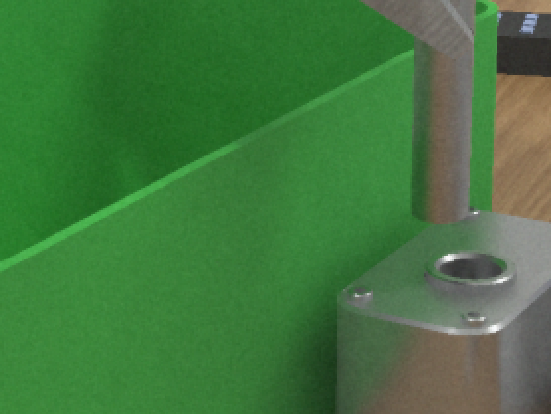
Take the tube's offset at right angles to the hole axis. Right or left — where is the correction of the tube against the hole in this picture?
Right
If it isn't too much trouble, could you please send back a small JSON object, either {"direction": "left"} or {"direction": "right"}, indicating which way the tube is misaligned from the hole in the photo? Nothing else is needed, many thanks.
{"direction": "left"}
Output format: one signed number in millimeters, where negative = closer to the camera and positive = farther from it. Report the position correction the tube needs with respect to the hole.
13.4
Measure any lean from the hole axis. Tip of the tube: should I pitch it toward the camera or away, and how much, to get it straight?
Toward, 3°
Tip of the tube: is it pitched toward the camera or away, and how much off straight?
Away, 3°
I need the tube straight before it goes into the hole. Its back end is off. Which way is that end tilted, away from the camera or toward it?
Toward the camera.
